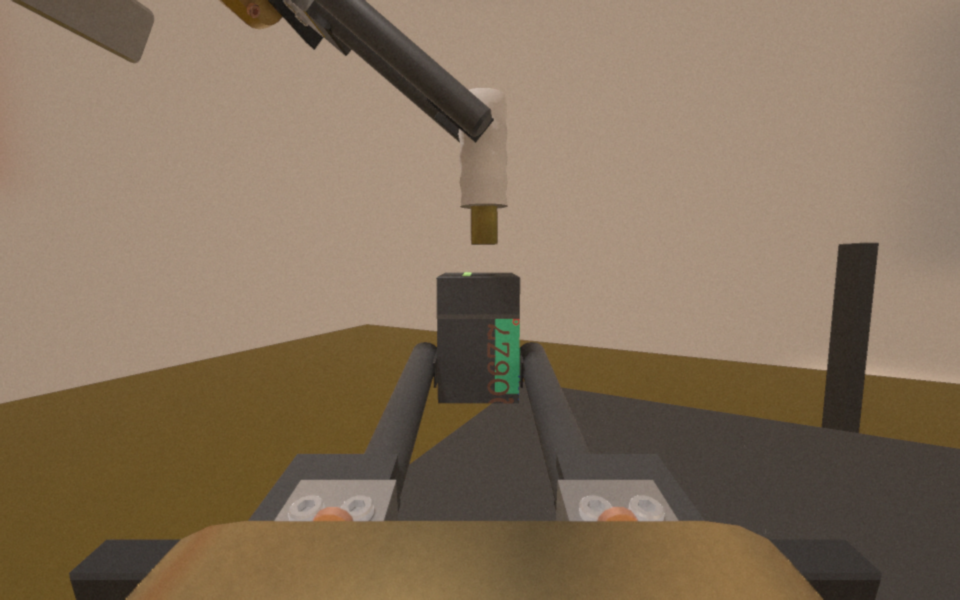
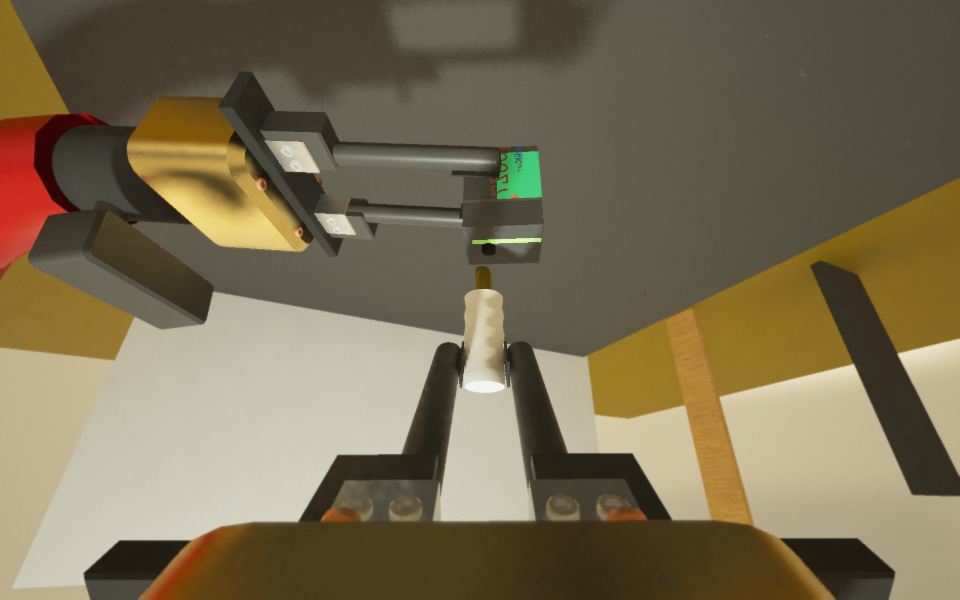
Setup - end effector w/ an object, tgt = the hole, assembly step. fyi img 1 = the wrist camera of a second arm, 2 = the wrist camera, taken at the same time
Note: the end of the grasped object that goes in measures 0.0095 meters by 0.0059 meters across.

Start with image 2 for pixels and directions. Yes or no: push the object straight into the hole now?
No. Twist the object 12 degrees clockwise, as seen from its tail end. Shift the object 2.2 mm right and 0.7 mm towards the camera. Then guide it straight in.
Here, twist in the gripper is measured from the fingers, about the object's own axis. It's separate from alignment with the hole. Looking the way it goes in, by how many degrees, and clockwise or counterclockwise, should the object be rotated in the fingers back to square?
It should be rotated 15° clockwise back to square.
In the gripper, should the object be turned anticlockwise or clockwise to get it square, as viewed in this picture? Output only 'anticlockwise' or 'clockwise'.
clockwise
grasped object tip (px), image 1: (484, 244)
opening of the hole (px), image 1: (482, 274)
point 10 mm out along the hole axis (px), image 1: (482, 246)
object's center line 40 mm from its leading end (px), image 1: (483, 124)
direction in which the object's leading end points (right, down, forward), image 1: [0.01, 0.99, 0.10]
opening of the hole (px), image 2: (488, 249)
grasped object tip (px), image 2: (483, 271)
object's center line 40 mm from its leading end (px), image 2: (484, 363)
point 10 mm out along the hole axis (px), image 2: (488, 269)
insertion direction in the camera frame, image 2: [0.01, -0.89, 0.45]
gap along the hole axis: 10.6 mm
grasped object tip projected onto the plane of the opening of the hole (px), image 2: (483, 250)
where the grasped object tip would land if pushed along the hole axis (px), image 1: (484, 275)
